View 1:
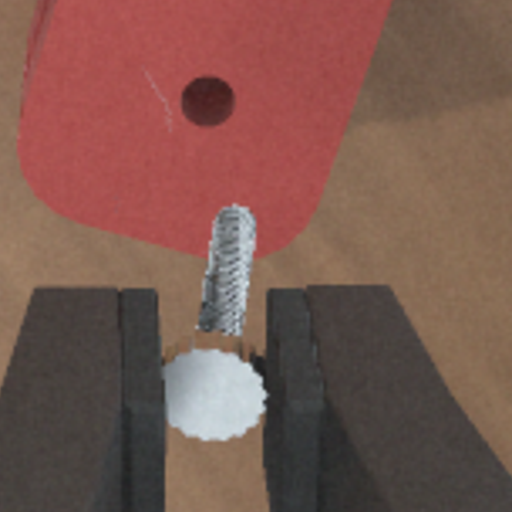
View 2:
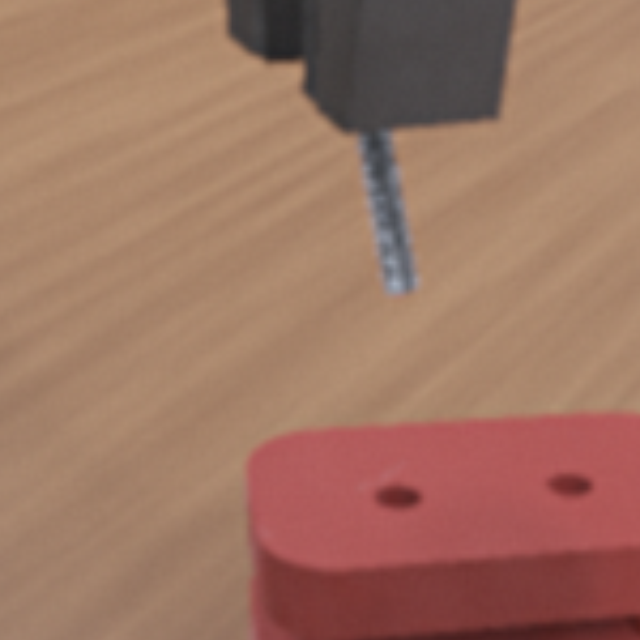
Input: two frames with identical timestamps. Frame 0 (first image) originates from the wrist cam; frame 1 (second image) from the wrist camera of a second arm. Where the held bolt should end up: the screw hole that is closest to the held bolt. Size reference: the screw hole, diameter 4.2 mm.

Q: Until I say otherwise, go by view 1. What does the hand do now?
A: Swing the held bolt's rear end 7° to the right and 8° toward the viewer, pivoting on its tip. Move the held bolt 1 mm to the left and 1 mm toward the viewer. Then slide it straight in.
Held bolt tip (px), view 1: (235, 221)
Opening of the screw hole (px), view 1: (207, 101)
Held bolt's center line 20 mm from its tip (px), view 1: (210, 392)
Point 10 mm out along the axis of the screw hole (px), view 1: (211, 153)
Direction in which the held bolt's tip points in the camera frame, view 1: [0.14, -0.54, 0.83]
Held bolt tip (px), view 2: (401, 289)
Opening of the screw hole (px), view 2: (397, 497)
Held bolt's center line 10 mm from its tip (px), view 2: (380, 172)
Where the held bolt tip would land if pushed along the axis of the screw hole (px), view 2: (398, 506)
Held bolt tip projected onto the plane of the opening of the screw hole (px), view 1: (226, 109)
